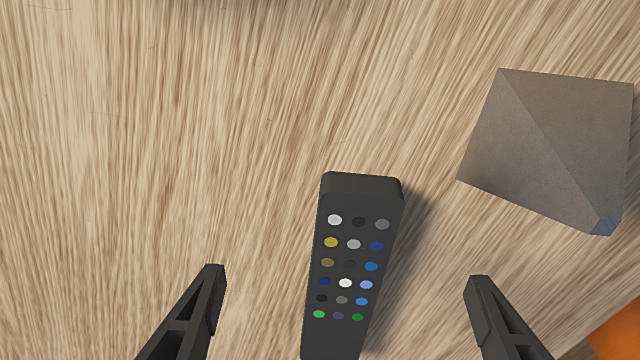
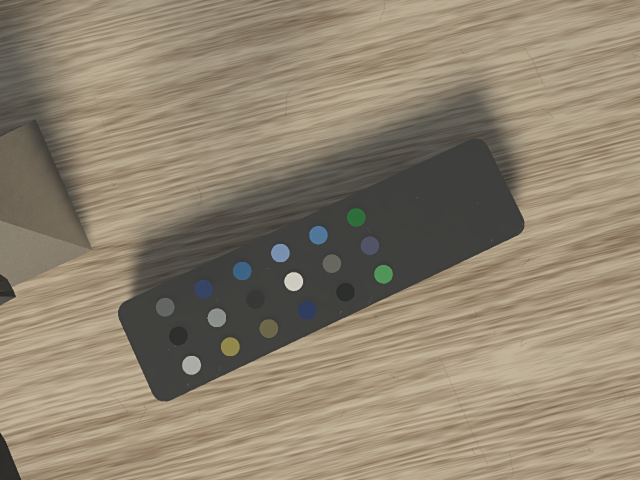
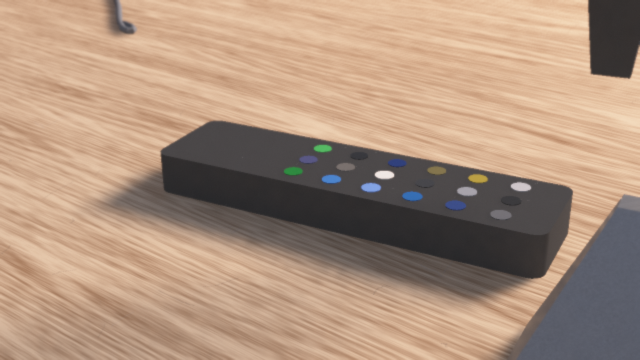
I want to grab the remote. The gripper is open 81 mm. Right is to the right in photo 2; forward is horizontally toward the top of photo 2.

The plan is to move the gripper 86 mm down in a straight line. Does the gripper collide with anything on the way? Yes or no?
Yes
